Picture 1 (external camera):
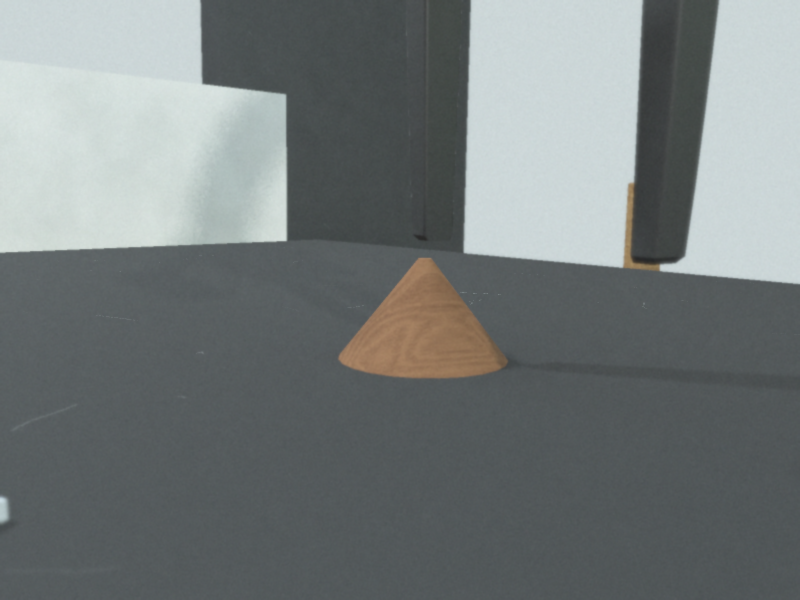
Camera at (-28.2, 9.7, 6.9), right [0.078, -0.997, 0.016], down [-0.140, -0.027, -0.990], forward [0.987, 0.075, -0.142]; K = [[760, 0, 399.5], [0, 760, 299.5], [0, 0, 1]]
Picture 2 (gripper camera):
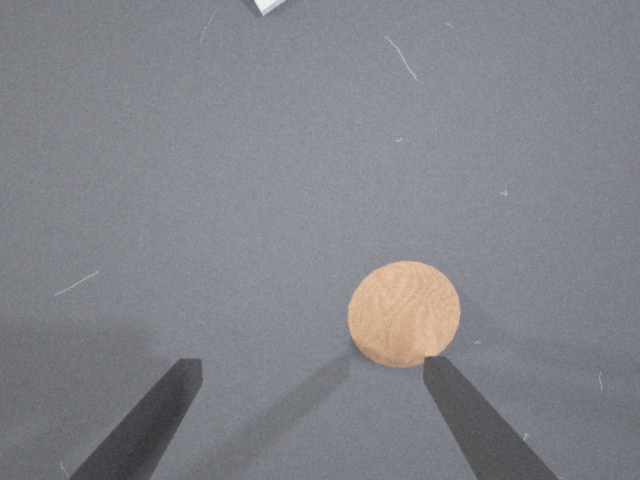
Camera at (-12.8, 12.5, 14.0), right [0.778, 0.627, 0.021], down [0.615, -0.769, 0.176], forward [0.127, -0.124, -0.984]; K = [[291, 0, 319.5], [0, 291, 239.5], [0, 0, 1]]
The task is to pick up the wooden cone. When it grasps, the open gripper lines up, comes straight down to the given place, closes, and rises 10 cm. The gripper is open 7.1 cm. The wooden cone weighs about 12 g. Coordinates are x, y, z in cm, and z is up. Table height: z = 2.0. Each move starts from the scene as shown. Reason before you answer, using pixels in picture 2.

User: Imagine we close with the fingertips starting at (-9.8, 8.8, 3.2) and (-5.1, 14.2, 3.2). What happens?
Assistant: Open fingertips: (315, 310) and (494, 277)
Their height above the table: 1.2 cm
Way in: clear.
The fingers overlap it by 0.7 cm from their tips.
They meet a corner or a slope.
That's too steep for friction to hold.
Answer: It slips out as the fingers close.

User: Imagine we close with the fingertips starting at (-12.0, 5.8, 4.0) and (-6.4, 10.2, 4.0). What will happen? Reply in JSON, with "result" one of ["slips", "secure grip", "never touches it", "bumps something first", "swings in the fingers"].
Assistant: Open fingertips: (217, 345) and (408, 343)
Their height above the table: 2.0 cm
Way in: a finger hits the wooden cone at (431, 357).
Answer: {"result": "bumps something first"}
